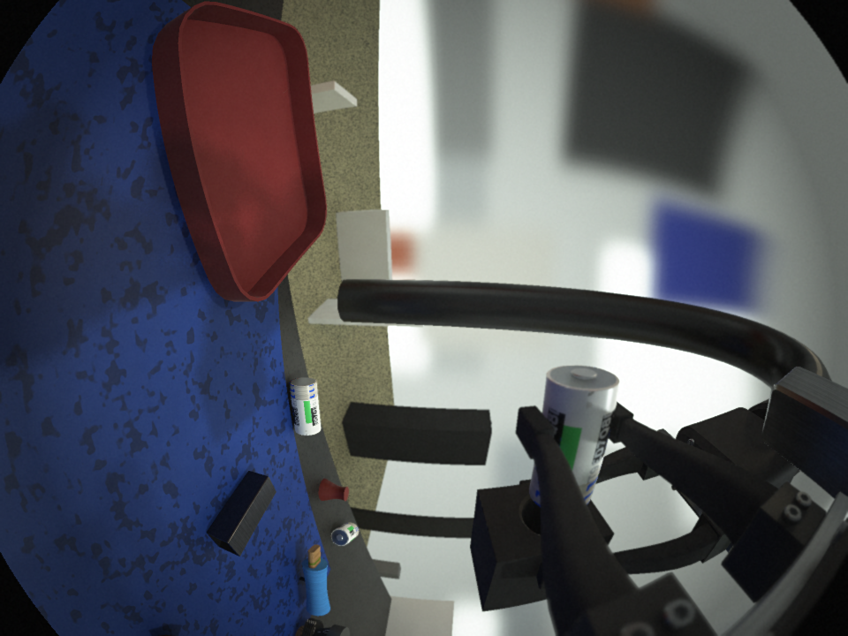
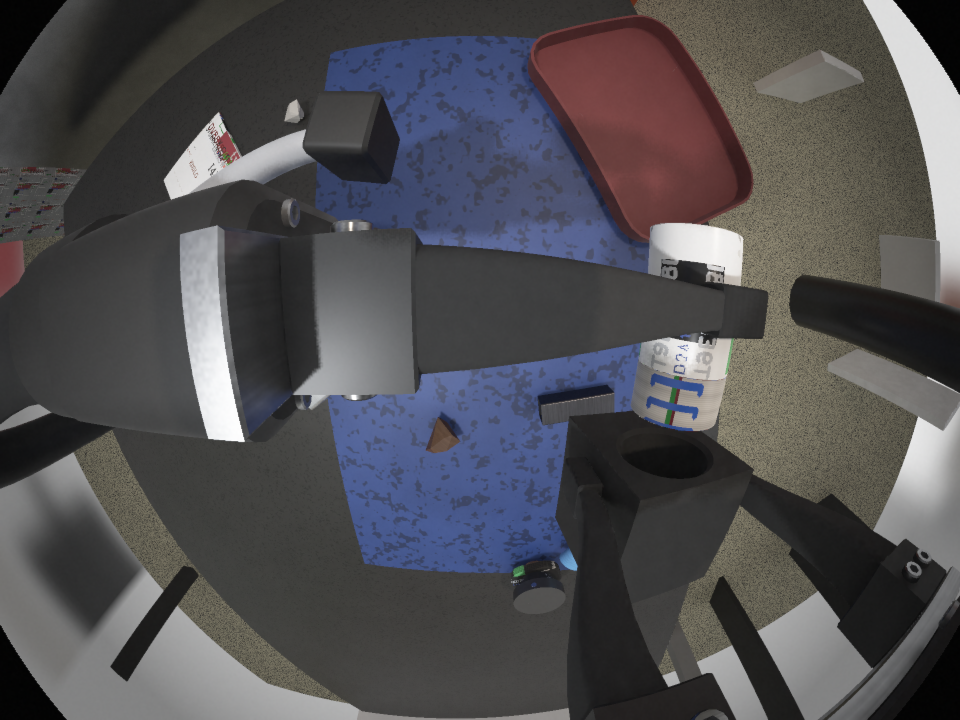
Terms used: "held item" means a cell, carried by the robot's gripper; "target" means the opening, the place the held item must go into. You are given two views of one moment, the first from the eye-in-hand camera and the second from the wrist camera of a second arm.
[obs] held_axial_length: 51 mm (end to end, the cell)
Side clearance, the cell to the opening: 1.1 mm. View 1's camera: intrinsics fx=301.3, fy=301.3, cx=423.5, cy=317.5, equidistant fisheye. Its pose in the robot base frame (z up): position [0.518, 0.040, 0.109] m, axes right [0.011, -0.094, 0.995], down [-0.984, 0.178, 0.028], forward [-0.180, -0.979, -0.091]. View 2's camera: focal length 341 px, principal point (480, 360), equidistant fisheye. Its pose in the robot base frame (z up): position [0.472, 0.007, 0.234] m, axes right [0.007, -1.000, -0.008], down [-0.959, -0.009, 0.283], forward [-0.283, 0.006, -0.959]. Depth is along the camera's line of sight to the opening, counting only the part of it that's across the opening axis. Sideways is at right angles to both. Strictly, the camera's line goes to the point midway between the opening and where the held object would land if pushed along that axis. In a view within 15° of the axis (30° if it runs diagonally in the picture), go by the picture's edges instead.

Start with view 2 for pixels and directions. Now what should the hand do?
It's lined up and straight, so slide it straight in.
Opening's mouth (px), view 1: (554, 511)
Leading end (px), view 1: (560, 492)
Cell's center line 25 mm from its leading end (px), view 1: (572, 440)
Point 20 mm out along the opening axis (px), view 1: (565, 476)
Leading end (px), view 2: (673, 412)
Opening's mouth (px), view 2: (665, 450)
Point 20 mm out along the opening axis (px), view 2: (679, 386)
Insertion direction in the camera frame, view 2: [-0.01, 0.97, 0.26]
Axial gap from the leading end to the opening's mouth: 12.0 mm
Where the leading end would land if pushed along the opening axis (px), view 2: (664, 449)
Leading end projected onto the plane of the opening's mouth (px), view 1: (554, 511)
